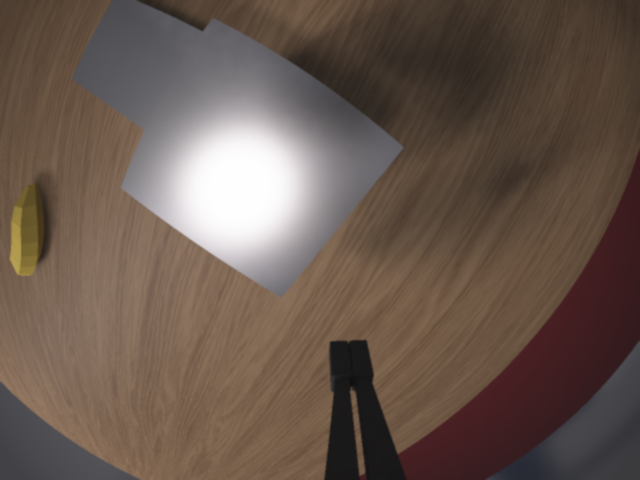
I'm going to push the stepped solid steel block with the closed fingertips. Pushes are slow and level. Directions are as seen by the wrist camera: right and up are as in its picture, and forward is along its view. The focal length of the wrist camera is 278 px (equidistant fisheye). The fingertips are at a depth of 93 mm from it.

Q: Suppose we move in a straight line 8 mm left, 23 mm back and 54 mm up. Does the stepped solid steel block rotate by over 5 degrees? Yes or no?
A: Yes

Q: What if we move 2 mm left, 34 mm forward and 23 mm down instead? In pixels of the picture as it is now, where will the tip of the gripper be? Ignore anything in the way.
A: (335, 365)

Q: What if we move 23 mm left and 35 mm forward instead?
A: (293, 320)

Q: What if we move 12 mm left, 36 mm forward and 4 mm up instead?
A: (314, 311)

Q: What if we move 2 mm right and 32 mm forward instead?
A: (345, 322)

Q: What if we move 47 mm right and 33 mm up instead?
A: (472, 255)

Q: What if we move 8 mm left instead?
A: (326, 348)

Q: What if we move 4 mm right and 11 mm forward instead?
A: (355, 337)
